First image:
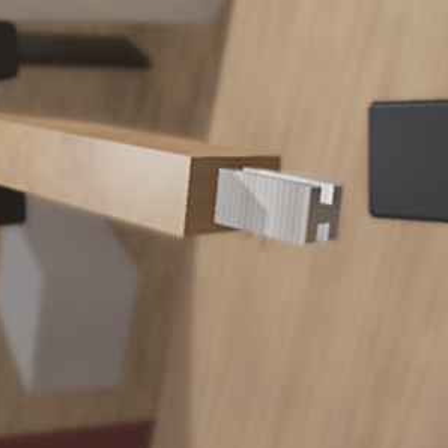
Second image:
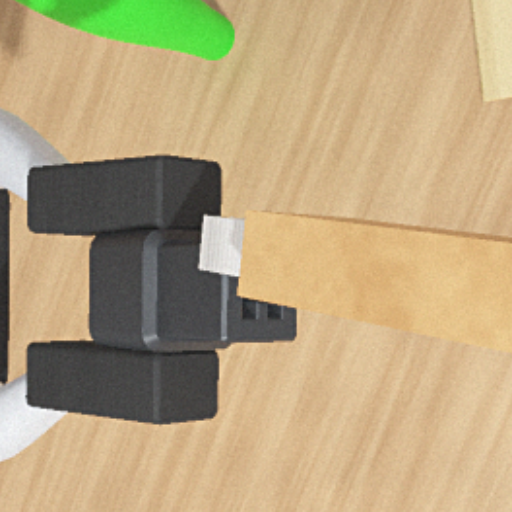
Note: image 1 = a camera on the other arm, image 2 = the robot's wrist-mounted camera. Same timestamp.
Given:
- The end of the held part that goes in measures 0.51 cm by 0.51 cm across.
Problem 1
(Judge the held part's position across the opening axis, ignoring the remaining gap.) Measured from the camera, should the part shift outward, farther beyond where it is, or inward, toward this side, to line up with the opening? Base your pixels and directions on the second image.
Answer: Outward
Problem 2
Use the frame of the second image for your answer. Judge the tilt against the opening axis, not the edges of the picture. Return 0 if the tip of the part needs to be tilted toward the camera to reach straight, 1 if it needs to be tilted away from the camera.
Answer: 1
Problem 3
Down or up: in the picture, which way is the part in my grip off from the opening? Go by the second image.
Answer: up
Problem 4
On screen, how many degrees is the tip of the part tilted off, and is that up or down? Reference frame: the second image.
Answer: 7°, up
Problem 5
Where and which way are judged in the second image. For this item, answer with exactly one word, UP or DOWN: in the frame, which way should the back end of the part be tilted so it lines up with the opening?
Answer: UP
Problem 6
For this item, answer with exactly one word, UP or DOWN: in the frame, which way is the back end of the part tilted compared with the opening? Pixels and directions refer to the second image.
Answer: DOWN
